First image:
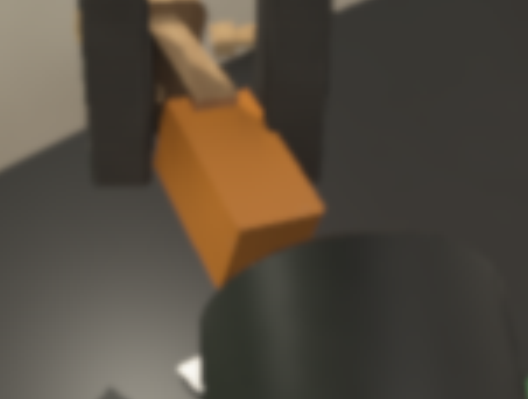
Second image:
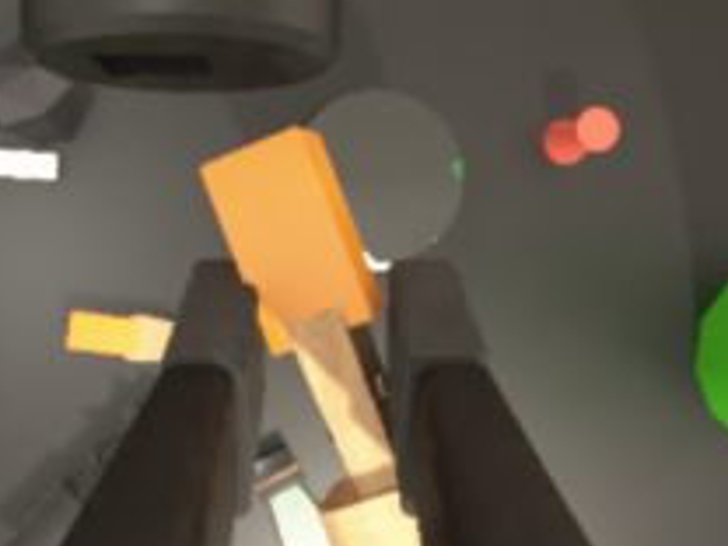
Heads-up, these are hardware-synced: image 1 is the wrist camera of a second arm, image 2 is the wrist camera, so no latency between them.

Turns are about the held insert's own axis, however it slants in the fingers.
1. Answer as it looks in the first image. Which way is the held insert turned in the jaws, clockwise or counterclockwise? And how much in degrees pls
Clockwise, 11 degrees
